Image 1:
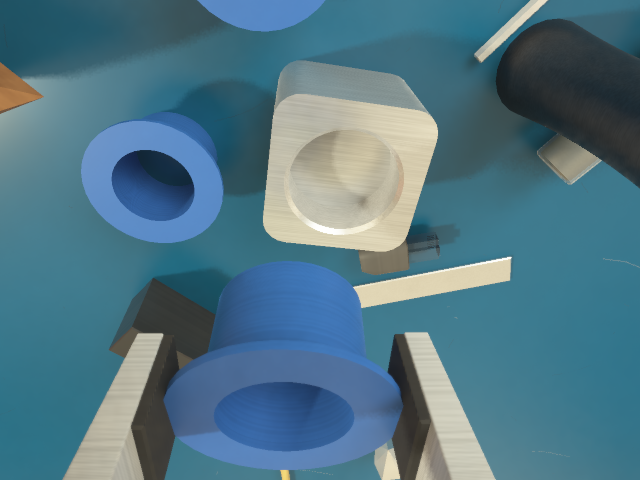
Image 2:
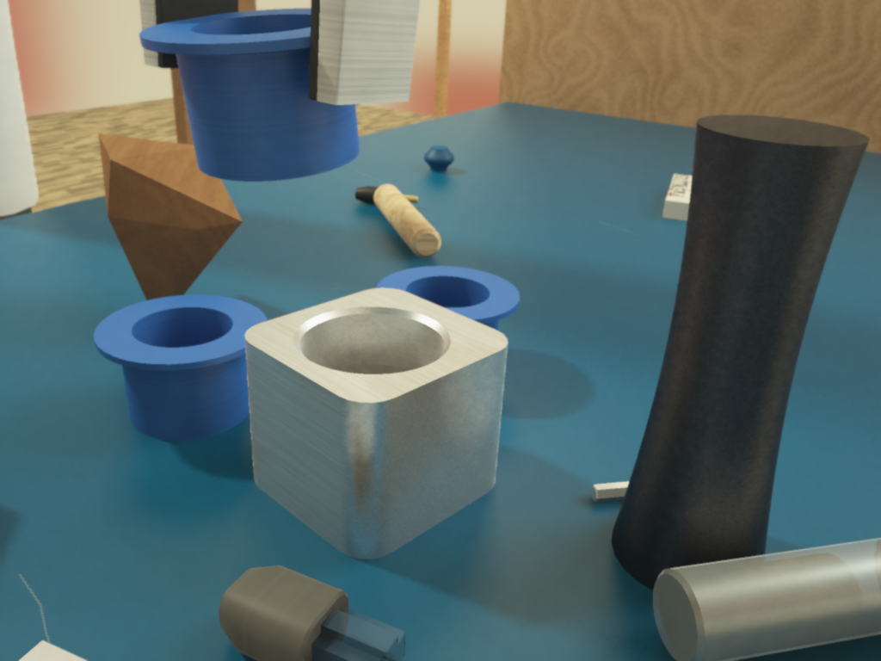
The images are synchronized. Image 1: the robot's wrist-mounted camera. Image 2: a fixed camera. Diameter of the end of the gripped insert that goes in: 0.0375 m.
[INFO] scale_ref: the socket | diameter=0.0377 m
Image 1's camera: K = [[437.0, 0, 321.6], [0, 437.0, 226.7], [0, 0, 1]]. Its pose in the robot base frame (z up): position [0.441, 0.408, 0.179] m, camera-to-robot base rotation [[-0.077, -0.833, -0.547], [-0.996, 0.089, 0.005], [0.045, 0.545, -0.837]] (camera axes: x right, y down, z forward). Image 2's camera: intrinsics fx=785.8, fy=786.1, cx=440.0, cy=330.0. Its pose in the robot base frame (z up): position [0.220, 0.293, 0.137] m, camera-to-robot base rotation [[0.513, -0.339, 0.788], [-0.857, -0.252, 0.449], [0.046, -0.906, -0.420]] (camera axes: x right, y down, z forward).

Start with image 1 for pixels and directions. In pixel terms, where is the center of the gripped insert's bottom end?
(290, 312)
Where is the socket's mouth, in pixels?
(344, 184)
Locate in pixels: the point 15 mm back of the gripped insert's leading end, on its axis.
(287, 361)
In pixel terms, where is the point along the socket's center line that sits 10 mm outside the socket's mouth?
(346, 199)
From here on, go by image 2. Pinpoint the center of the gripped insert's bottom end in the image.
(279, 155)
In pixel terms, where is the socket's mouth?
(372, 337)
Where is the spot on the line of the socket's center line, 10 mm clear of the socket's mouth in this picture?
(373, 302)
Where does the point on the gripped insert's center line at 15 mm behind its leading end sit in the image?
(270, 90)
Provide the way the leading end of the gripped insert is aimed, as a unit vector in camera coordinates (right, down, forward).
[0.04, 0.87, 0.49]
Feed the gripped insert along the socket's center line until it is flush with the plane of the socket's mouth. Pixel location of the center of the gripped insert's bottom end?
(287, 334)
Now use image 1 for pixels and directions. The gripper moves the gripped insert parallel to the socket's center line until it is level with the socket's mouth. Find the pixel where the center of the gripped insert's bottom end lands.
(292, 219)
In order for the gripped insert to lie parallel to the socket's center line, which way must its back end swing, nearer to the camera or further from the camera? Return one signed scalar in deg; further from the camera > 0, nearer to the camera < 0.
-6
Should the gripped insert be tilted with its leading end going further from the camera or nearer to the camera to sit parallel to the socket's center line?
further
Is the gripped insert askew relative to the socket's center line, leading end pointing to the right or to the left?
right
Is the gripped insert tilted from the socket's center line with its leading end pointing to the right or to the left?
right
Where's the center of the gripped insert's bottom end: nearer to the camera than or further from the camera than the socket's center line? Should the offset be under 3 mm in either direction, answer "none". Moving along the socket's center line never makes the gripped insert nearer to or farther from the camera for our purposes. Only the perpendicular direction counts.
further
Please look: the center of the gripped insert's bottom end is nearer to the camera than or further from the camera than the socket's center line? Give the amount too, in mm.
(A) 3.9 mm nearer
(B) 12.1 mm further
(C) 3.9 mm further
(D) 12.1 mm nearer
B
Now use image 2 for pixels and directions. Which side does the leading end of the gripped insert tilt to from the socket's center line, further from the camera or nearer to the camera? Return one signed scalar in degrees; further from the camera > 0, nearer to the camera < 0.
3
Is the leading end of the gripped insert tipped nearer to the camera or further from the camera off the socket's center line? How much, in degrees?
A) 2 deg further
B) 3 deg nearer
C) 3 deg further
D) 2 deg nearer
C
